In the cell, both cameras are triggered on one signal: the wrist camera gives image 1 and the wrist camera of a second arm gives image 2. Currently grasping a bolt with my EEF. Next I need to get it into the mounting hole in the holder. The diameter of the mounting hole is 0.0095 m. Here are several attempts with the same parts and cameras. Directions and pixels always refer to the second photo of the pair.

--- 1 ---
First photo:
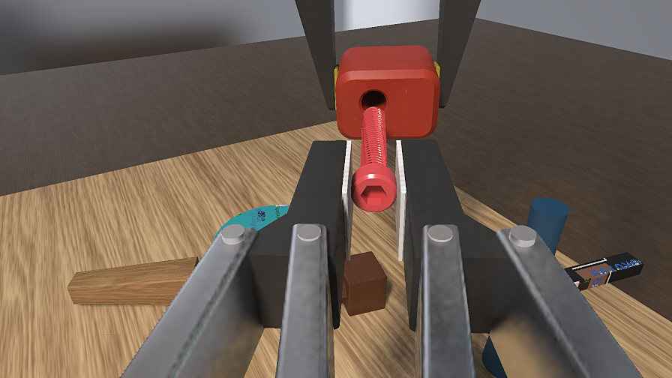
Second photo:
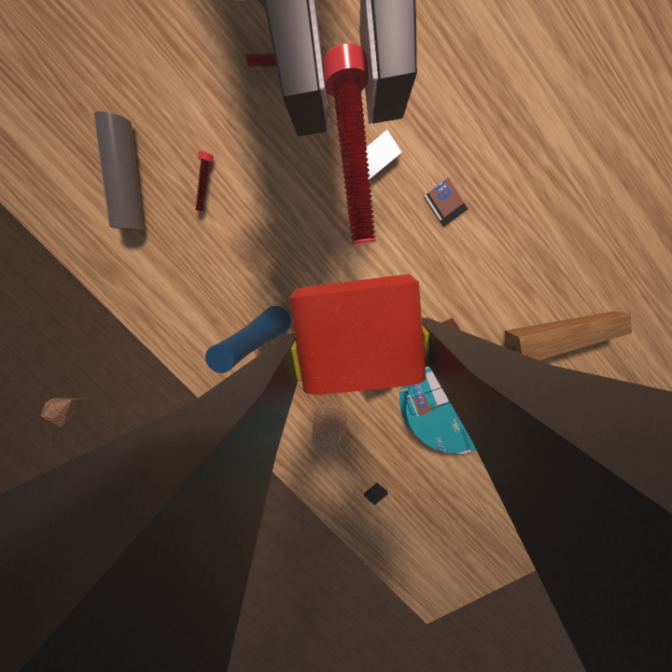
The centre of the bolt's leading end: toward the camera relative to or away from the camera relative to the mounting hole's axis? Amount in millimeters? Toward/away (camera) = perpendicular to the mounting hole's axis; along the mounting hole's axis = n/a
away, 0.1 mm

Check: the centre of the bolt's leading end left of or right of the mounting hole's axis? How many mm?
0.0 mm

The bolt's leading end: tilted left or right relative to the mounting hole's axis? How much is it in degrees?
0°
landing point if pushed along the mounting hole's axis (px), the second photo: [367, 279]

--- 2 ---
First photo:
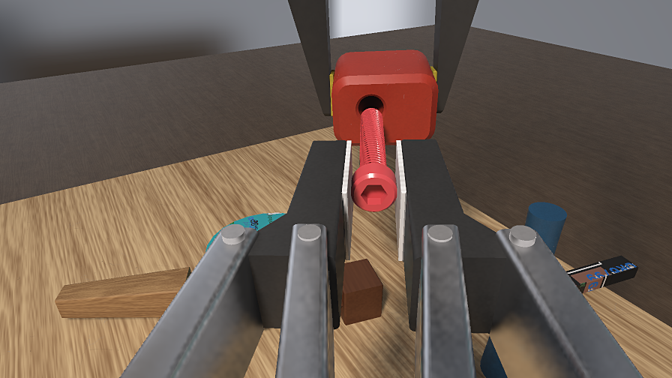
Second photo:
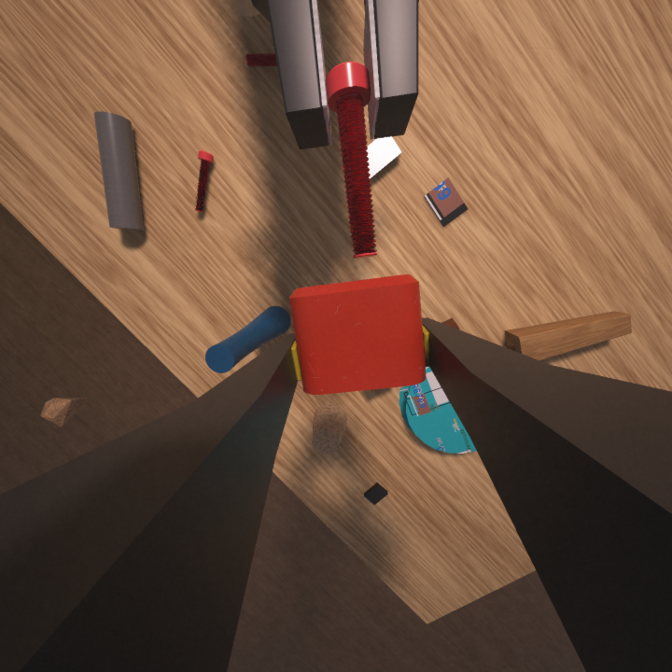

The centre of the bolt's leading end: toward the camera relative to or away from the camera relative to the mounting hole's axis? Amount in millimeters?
away, 0.4 mm

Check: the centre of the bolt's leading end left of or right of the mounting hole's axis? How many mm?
0.0 mm

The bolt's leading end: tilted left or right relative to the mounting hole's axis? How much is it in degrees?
0°
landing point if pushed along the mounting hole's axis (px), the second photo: [367, 279]
